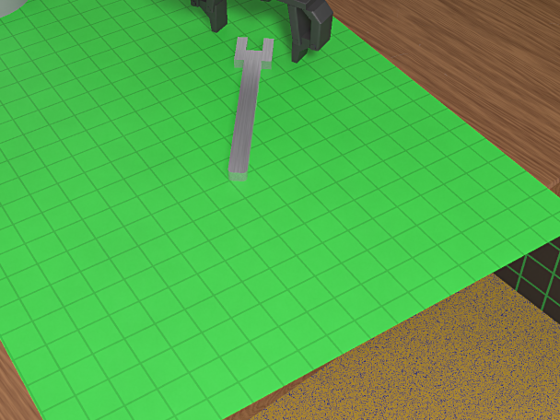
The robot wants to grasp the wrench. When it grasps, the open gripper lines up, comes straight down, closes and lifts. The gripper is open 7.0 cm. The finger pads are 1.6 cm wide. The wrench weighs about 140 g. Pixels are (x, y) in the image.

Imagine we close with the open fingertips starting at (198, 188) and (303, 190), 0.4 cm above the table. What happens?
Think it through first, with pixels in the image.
Way in: clear.
Between the pads: nothing. They close 0.5 cm to the side of it.
Answer: The fingers miss it, and close on air.
